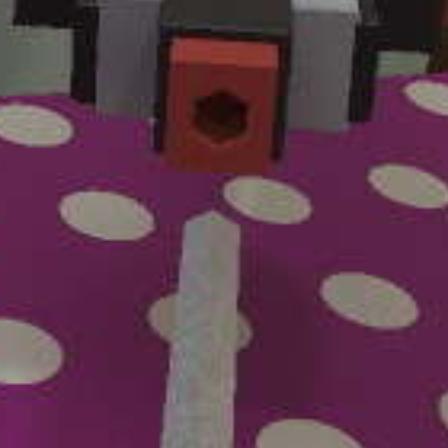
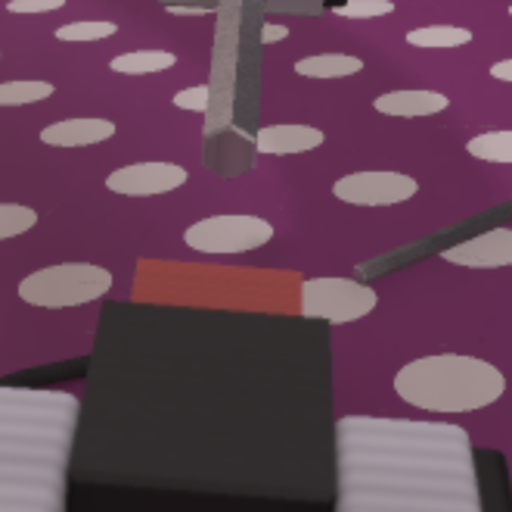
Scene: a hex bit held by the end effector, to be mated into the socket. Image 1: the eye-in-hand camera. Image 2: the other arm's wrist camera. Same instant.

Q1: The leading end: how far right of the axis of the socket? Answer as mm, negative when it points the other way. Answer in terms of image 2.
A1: 0.0
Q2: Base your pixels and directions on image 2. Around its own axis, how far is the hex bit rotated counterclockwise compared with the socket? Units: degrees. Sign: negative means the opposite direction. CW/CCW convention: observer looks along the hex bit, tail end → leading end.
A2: 0
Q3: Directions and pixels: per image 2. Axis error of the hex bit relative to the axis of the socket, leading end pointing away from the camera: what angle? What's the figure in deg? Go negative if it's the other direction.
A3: 0
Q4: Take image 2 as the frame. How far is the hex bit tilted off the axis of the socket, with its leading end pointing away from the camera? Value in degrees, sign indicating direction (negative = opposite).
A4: 0
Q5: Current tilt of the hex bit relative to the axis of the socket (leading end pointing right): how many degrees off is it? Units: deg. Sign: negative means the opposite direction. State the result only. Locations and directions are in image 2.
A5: 0
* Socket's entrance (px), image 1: x=219, y=119
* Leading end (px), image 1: x=211, y=236
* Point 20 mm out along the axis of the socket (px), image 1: x=214, y=200
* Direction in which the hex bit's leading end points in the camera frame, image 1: [0.06, -0.34, 0.94]
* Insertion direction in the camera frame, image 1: [0.06, -0.34, 0.94]
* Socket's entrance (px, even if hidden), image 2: x=213, y=341
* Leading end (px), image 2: x=229, y=153
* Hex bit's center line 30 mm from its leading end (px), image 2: x=240, y=18
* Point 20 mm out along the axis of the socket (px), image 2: x=225, y=197
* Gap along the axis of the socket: 27.5 mm
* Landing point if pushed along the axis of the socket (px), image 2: x=213, y=341
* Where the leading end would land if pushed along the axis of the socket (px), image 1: x=219, y=119
